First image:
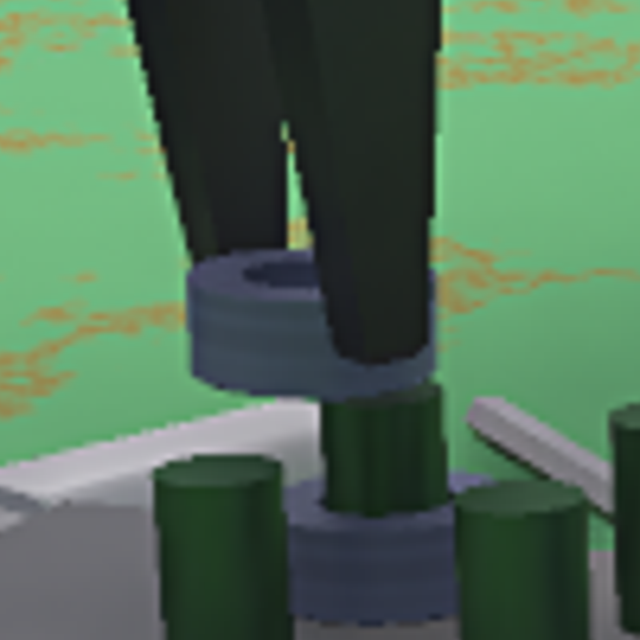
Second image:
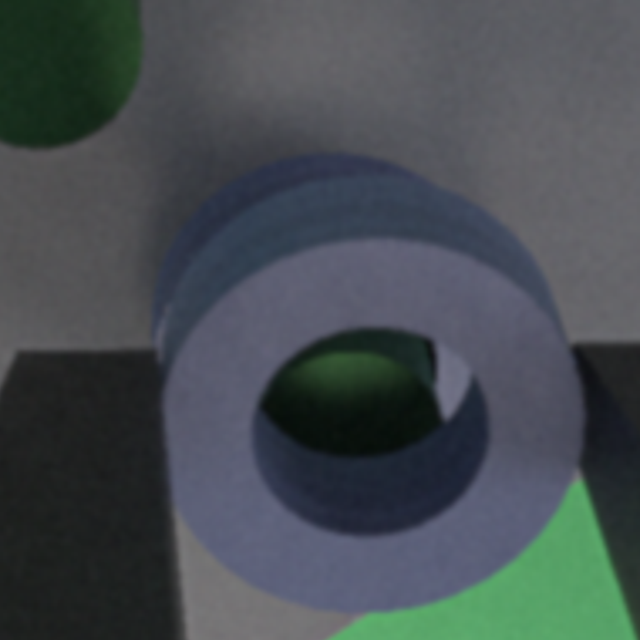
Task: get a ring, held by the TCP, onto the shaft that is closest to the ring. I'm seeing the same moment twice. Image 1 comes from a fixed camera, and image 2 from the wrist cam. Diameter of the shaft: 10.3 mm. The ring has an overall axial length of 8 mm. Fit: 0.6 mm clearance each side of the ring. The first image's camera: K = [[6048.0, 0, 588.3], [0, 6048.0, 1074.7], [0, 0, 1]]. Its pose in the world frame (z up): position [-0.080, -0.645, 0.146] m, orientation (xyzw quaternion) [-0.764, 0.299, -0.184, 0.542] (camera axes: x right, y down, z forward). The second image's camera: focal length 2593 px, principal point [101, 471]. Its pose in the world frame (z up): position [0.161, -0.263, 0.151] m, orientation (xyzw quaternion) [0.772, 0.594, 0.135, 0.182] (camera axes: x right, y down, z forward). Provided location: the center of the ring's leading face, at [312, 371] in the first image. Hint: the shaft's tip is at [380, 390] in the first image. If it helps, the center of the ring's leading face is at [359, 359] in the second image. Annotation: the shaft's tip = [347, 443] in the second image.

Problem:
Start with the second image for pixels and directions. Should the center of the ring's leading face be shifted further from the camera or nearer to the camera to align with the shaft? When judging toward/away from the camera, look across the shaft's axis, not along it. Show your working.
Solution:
The second image: leading end at [359, 359], shaft at [347, 443]
The first image: leading end at [312, 371], shaft at [380, 390]
Let g be the gap along the axis, d the offset away from the second image's camera, and s the offset to the right in the second image
s ≈ 1.4 mm
In the second image it looks -4.0 mm out along the axis: 0.44 g + 0.9 d - 0.01 s = -4.0
In the first image it looks 1.8 mm out along the axis: 0.97 g + 0.14 d + 0.19 s = 1.8
Solving: g = 2.4 mm, d = -5.6 mm
Answer: further
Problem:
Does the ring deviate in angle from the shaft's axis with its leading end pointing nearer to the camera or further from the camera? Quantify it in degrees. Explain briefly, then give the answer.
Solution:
If it were straight, the ring would be seen about 24° from end-on
It's seen about 27° from end-on
Its back end leans 27 - 24 = 3° further from the camera, so its leading end points nearer to the camera
Answer: nearer, 3 degrees
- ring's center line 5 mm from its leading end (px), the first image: [312, 310]
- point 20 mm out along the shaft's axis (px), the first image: [367, 147]
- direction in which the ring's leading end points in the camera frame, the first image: [-0.01, 0.94, 0.34]
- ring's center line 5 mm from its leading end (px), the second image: [366, 405]
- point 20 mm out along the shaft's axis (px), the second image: [381, 633]
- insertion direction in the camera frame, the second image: [0.01, -0.44, 0.90]
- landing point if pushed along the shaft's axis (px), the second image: [356, 340]
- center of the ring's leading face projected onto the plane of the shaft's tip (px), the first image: [314, 400]
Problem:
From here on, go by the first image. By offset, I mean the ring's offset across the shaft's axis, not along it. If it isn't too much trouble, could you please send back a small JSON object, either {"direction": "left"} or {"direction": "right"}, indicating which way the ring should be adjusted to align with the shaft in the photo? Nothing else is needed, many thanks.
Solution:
{"direction": "right"}
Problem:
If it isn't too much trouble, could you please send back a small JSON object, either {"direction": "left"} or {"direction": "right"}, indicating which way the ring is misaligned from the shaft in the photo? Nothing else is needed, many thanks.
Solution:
{"direction": "left"}
